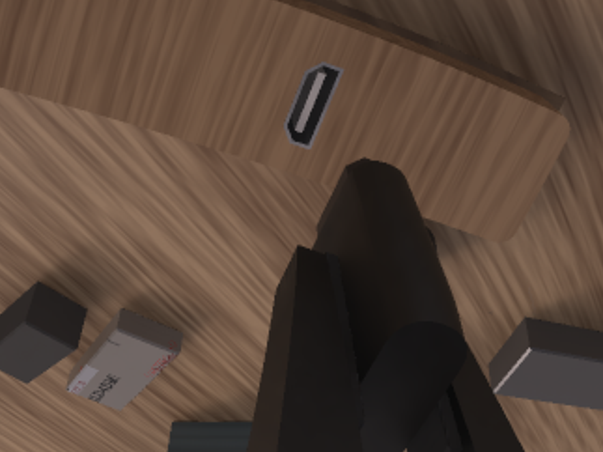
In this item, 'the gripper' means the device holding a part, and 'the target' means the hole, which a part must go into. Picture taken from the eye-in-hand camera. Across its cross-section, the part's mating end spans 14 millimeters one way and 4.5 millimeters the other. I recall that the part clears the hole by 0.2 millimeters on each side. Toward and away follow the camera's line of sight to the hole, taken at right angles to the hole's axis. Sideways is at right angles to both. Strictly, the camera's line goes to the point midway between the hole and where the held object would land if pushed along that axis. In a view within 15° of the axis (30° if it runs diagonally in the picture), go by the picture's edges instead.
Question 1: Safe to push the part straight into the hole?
Not yet. Tilt the part's back end 2.2° right, pivoting on its tip. Shift the part 4 mm towards the camera. Then slide it straight in.
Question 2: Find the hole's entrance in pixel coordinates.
x=310, y=104
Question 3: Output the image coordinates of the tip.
x=345, y=201
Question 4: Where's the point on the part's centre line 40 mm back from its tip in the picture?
x=386, y=390
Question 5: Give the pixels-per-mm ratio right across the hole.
5.9
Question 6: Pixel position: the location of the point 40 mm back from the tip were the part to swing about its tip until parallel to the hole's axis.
x=404, y=394
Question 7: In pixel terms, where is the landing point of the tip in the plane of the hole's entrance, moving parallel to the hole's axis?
x=319, y=124
